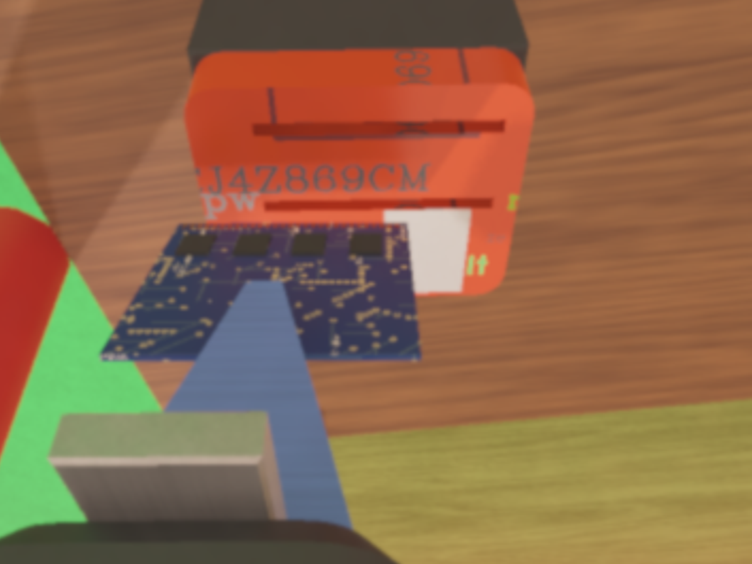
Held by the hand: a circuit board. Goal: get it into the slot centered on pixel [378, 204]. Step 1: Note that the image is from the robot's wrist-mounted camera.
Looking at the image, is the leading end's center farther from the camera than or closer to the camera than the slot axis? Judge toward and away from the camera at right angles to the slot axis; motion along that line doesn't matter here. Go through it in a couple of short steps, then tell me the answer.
Leading end at (293, 225), slot at (378, 204)
Gap along the axis ≈ 8.4 mm
Pushed straight in, it lands at (294, 205)
Its miss has a component of 3.9 px farther from the camera
Scale that way ≈ 2.97 px/mm
Offset = 3.9 / 2.97 = 1.3 mm
=> Farther
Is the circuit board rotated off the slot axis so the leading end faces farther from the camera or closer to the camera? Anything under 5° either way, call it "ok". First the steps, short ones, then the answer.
If it were straight, the circuit board would be seen about 39° from end-on
It's seen about 23° from end-on
Its tail end leans 39 - 23 = 16° closer to the camera, so its leading end points farther from the camera
=> Farther
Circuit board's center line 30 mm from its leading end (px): (280, 274)
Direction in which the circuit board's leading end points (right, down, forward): [0.01, -0.54, 0.84]
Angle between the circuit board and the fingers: 17°
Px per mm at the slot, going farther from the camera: 3.0
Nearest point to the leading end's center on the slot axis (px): (379, 224)
